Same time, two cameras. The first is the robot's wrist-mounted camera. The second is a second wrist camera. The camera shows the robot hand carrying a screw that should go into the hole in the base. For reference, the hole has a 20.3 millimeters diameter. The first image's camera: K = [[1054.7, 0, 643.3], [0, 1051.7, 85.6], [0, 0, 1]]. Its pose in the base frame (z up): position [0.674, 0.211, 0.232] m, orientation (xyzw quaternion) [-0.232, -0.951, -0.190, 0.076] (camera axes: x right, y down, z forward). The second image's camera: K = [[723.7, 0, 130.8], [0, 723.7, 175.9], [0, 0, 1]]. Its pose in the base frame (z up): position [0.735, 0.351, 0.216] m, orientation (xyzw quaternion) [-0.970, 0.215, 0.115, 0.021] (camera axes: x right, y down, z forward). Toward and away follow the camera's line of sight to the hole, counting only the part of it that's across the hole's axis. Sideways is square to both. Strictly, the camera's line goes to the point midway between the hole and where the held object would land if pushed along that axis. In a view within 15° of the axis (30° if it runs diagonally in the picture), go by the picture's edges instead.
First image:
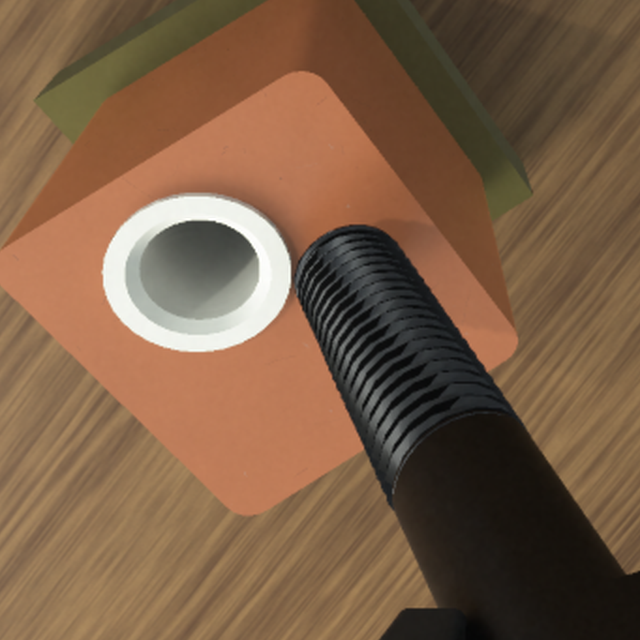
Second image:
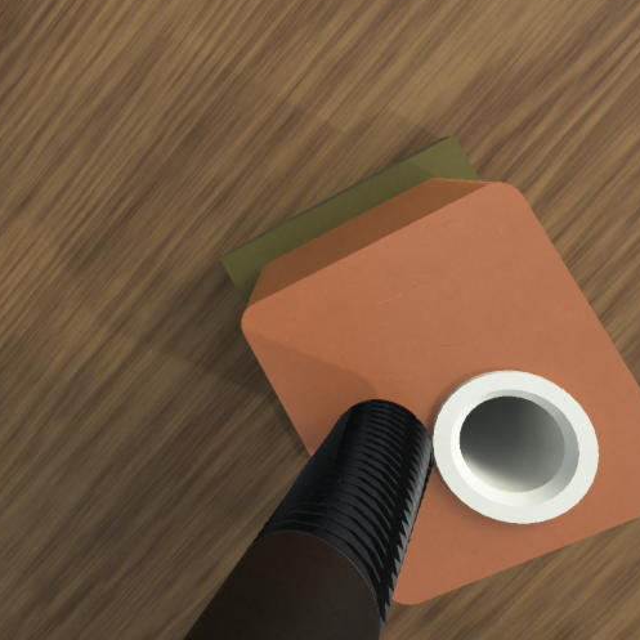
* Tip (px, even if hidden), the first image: (349, 272)
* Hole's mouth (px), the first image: (199, 275)
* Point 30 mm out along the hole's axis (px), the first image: (168, 372)
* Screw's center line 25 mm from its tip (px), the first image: (387, 340)
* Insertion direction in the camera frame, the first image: [-0.23, -0.33, 0.92]
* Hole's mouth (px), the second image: (513, 447)
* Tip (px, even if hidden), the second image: (383, 444)
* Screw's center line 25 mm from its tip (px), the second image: (360, 492)
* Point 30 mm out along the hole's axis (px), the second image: (564, 515)
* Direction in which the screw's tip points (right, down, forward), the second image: [0.48, -0.02, 0.88]
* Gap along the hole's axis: 5 mm
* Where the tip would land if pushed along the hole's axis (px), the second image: (381, 436)
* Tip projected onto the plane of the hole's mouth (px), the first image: (350, 260)

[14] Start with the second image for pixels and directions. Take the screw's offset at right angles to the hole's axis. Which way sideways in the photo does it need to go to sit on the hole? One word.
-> right

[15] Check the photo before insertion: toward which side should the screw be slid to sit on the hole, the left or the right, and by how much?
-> The right, 23 mm

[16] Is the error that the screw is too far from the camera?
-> No

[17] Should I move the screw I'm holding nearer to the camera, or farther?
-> I should move it farther.

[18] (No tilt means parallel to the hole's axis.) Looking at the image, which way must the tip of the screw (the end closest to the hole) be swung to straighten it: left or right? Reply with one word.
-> left

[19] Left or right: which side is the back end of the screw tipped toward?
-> Left
